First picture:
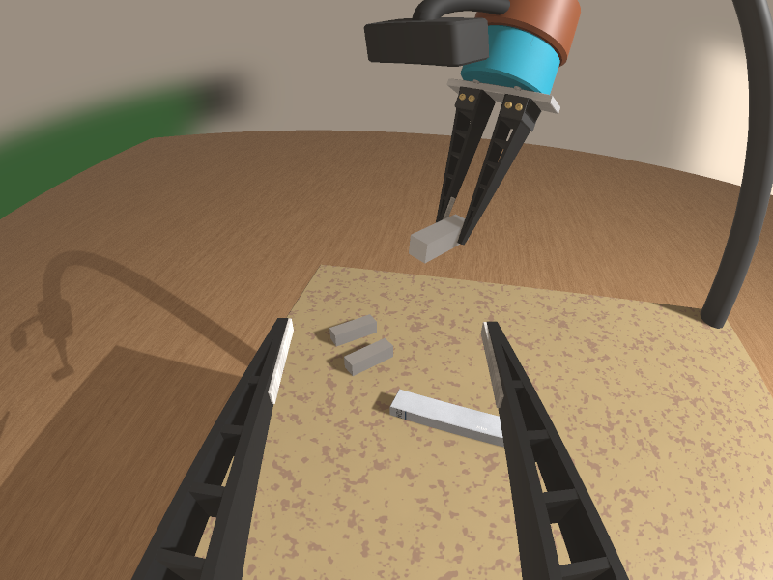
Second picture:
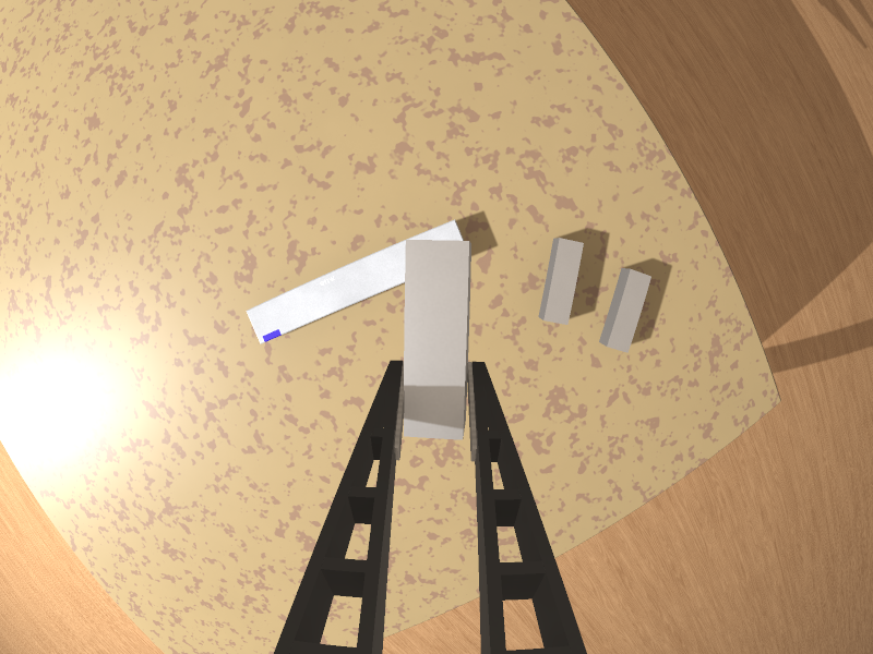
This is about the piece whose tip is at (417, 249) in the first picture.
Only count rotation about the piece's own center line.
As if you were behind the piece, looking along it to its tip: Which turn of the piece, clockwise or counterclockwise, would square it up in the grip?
Clockwise

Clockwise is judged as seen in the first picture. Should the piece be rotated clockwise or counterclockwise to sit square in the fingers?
Counterclockwise

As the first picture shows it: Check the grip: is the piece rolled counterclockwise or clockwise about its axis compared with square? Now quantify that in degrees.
6° clockwise
